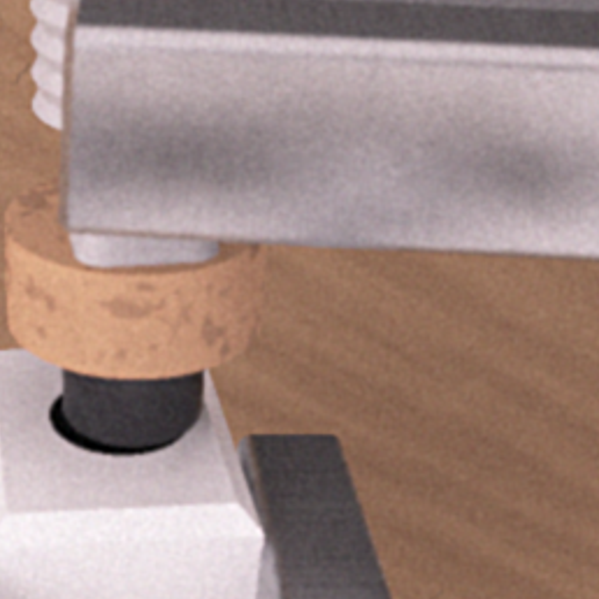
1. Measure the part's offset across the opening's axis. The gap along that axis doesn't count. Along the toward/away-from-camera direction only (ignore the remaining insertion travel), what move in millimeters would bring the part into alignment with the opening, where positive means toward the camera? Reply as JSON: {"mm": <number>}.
{"mm": -0.9}
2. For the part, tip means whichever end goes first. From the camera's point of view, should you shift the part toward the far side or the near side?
The far side
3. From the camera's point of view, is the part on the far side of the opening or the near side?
The near side
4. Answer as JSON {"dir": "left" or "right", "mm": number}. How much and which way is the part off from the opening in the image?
{"dir": "right", "mm": 1.4}
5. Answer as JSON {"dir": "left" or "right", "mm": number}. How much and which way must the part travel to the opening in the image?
{"dir": "left", "mm": 1.4}
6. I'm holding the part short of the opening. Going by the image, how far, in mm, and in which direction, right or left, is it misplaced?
1.4 mm, right
